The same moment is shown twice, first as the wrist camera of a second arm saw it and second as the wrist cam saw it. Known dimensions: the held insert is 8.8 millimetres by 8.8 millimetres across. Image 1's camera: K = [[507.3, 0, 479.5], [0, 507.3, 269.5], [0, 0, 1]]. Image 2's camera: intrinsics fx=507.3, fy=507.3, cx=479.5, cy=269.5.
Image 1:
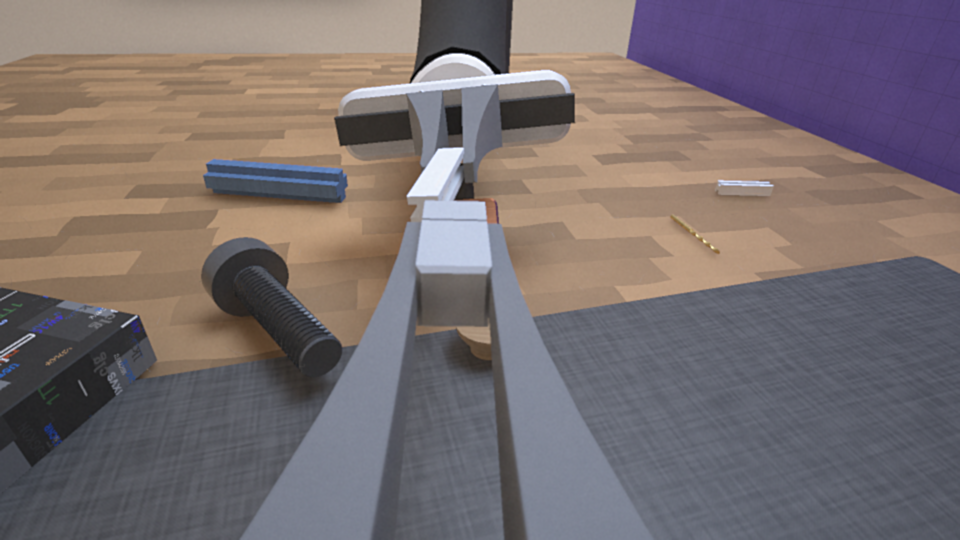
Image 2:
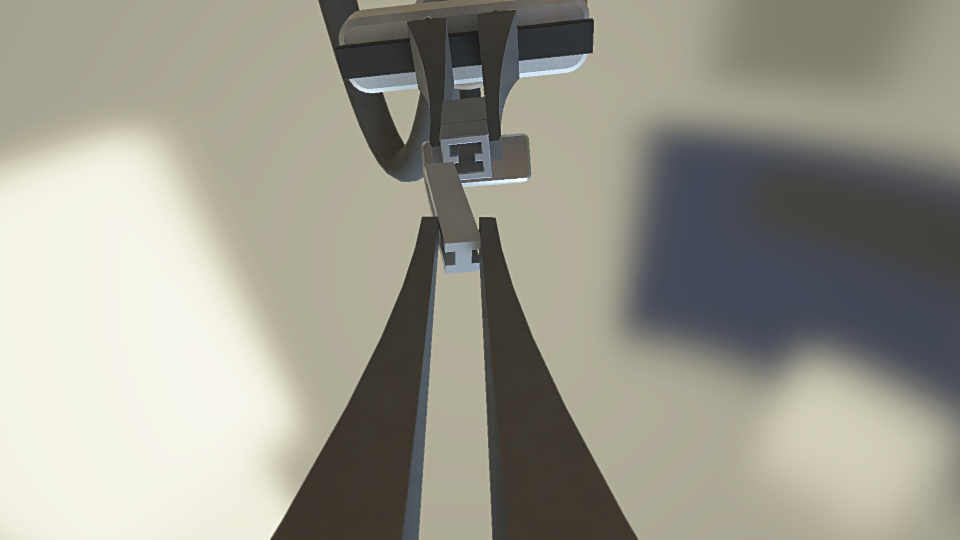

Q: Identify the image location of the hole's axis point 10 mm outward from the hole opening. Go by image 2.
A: (466, 173)
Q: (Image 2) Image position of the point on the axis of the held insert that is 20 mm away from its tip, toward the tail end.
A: (449, 209)
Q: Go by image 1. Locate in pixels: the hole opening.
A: (454, 227)
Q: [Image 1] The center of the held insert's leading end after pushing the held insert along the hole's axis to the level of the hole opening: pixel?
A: (422, 226)
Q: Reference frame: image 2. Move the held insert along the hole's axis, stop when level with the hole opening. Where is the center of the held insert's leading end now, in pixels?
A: (440, 161)
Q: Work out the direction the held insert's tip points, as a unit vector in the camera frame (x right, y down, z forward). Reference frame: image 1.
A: [-0.14, 0.51, -0.85]
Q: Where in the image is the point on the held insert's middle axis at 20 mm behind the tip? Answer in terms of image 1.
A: (439, 184)
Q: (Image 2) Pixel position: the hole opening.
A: (466, 158)
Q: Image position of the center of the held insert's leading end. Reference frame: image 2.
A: (439, 176)
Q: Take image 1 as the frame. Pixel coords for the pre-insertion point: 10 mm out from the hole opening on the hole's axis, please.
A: (454, 211)
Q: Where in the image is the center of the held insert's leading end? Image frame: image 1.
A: (424, 210)
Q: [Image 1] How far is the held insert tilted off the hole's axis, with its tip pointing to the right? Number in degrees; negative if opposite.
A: -9.9
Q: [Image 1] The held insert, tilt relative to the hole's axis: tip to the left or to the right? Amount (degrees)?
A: 9.9° left
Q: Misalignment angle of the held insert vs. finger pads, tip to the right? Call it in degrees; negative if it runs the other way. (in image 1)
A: -9.9
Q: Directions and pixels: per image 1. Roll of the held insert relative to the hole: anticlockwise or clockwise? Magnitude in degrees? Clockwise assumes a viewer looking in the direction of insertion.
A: 7.4° clockwise
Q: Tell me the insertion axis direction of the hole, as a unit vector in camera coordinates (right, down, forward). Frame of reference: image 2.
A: [-0.03, -0.62, 0.79]
